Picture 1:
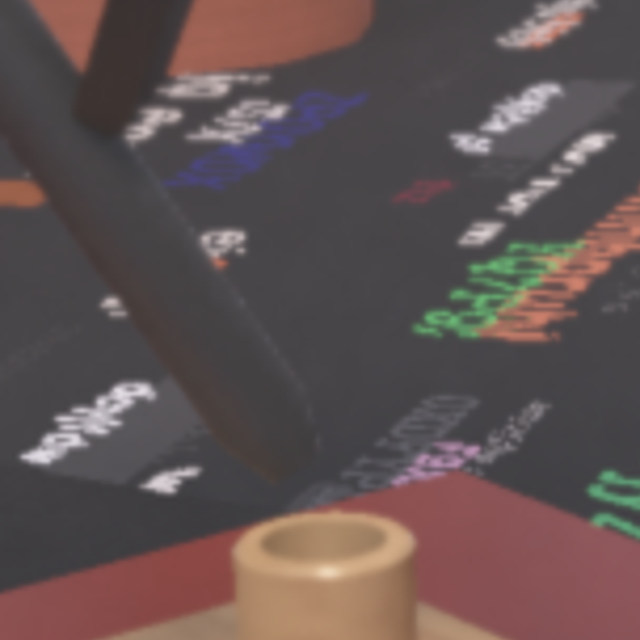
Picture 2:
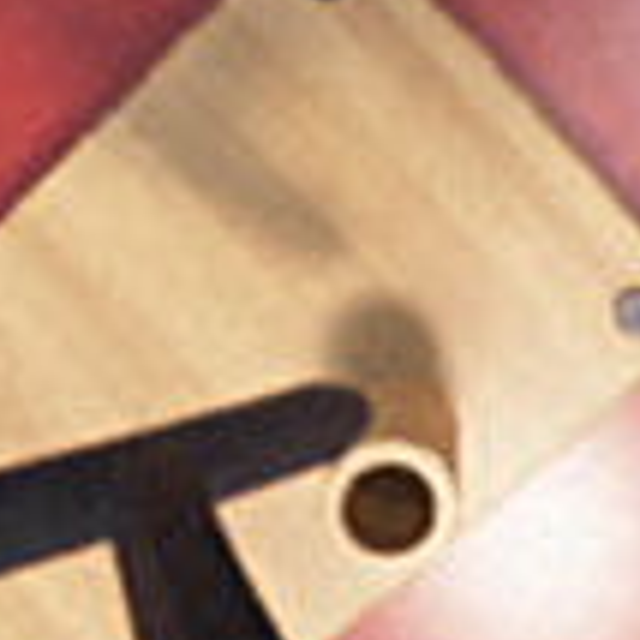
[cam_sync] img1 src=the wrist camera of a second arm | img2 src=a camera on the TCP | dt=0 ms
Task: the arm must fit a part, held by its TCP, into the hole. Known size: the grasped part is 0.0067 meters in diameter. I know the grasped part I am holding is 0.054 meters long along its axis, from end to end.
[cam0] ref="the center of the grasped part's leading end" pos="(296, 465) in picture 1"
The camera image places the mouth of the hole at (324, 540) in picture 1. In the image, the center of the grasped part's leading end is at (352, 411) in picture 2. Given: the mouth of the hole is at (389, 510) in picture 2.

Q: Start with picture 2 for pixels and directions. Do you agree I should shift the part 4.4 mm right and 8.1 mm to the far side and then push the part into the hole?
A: No. Tilt the part's back end 32° right and 5° to the near side, pivoting on its tip. Then make that move, and slide it straight in.
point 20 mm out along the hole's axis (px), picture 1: (311, 243)
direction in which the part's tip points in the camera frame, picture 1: [0.56, 0.82, 0.14]
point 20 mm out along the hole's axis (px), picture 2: (373, 607)
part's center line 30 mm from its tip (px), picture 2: (66, 503)
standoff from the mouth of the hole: 2.2 mm
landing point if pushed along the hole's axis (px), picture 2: (354, 404)
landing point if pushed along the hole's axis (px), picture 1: (298, 496)
